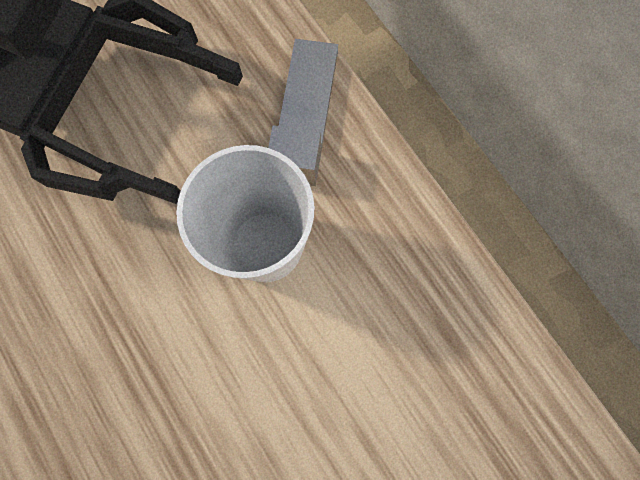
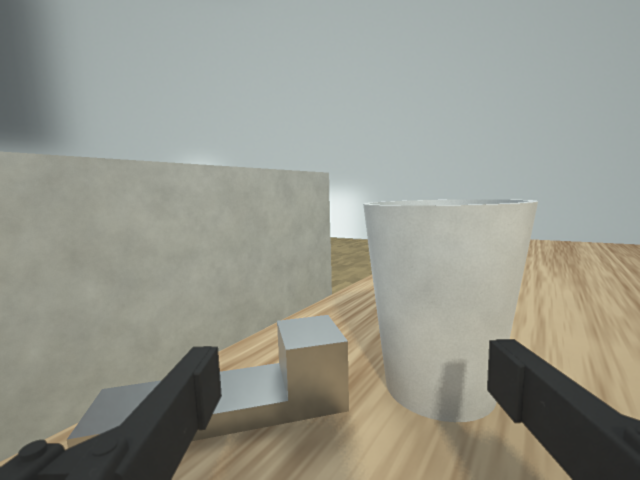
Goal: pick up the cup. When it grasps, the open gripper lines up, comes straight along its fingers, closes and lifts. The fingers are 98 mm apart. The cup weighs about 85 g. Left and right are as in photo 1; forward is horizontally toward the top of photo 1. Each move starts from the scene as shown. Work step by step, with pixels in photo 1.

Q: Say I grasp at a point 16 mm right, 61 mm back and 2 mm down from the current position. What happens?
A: Open fingertips: (197, 271) and (253, 154)
Their height above the table: 49 mm
Way in: clear.
The fingers overlap it by 8 mm from their tips.
They only catch its edge, so the first finger pushes it aside.
Answer: A finger catches its edge, and pushes it aside.

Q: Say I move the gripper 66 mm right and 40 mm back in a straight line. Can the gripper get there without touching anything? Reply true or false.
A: Path of the gripper's tip: (208, 133) to (294, 182)
Height above the table: 51 mm to 51 mm
After 31 mm, a finger hits the cup at (211, 207).
Answer: false

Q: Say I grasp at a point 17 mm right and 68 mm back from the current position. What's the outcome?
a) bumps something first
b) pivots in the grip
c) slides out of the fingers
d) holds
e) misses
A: Open fingertips: (197, 279) and (254, 161)
Their height above the table: 51 mm
Way in: clear.
The fingers overlap it by 12 mm from their tips.
They meet a corner or a slope.
That's too steep for friction to hold.
Answer: c
